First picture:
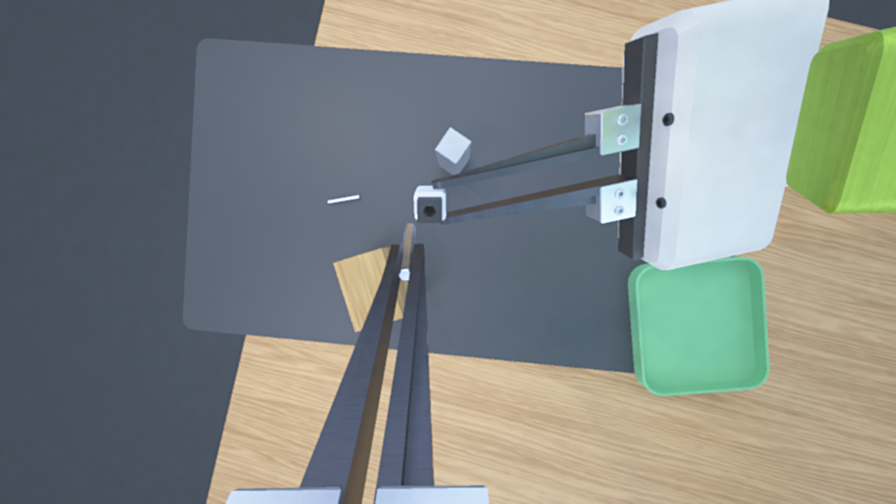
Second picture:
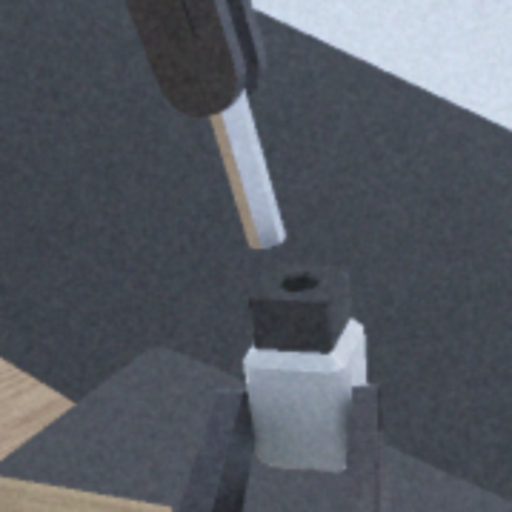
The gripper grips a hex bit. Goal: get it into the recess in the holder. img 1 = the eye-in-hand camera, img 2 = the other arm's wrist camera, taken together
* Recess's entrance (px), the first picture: [429, 211]
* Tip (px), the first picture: [410, 227]
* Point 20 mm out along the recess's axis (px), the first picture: [427, 226]
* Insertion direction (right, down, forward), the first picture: [-0.02, -0.38, 0.92]
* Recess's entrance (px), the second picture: [299, 281]
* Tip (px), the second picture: [268, 244]
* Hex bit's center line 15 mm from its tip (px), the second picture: [233, 125]
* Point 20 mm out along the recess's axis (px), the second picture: [282, 109]
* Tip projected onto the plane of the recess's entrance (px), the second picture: [269, 254]
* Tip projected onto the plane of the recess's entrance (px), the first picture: [410, 226]

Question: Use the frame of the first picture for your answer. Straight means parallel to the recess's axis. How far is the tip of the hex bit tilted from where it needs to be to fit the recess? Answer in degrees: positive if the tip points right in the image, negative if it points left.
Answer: -4°

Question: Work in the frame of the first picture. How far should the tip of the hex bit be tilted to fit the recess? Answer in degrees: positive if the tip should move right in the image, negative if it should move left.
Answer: +4°

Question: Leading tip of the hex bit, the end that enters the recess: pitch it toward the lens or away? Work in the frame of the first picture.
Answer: Away

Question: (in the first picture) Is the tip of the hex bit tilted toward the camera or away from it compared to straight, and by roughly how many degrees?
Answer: Toward the camera, 9°

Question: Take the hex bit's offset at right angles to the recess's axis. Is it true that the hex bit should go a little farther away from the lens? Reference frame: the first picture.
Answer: No
